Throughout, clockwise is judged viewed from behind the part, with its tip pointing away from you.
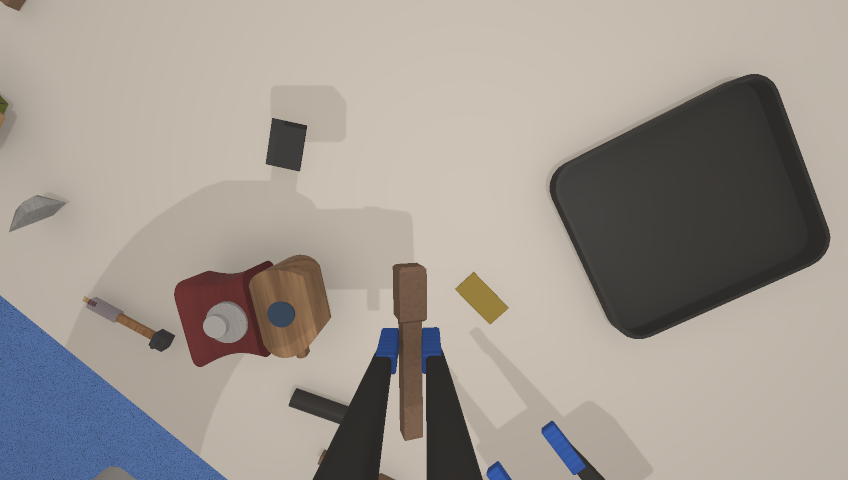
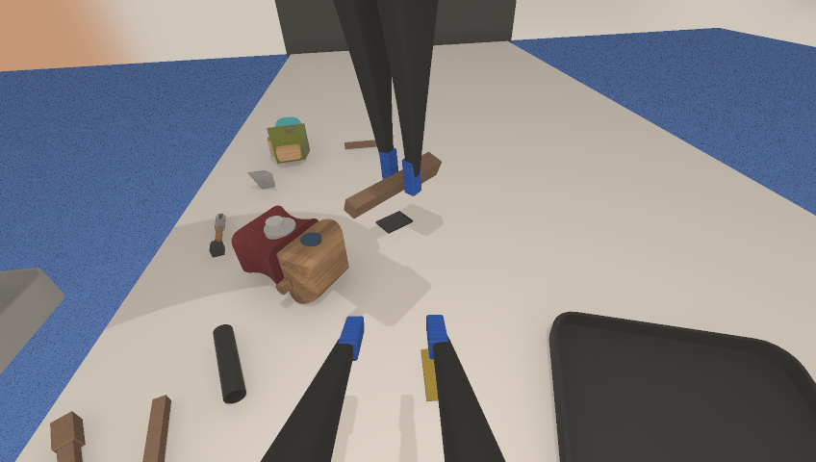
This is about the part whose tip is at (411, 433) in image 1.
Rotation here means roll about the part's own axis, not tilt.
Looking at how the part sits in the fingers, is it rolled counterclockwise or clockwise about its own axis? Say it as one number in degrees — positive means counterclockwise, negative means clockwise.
+18.1

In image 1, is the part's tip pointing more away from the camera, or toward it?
Away
